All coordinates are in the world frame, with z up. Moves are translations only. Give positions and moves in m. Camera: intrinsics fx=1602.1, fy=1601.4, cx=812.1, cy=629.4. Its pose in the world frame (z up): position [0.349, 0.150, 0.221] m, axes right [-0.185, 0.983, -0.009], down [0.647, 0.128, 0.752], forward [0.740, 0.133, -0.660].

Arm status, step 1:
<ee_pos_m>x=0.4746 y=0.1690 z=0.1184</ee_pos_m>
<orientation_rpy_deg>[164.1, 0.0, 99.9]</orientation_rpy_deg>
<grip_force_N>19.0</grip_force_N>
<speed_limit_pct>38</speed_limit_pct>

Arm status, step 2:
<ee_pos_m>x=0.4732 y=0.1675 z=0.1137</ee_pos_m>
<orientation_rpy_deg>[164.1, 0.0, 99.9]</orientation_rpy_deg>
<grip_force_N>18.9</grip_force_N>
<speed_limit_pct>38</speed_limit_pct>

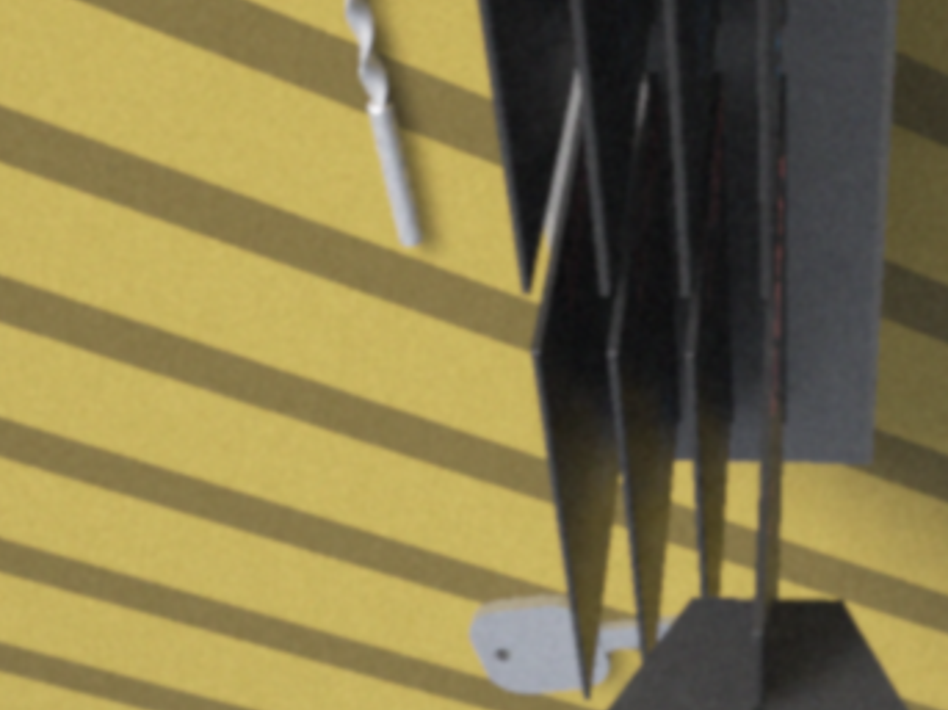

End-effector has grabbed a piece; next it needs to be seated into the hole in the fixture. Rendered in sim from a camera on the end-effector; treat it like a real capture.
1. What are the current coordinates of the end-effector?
x=0.4732 y=0.1675 z=0.1137
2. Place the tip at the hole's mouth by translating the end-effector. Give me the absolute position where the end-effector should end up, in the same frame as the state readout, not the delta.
x=0.4733 y=0.1674 z=0.1121
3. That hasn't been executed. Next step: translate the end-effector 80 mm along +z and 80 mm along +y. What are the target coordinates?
x=0.4732 y=0.2475 z=0.1937
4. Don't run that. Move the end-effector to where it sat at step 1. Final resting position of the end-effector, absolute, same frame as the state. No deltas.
x=0.4746 y=0.1690 z=0.1184
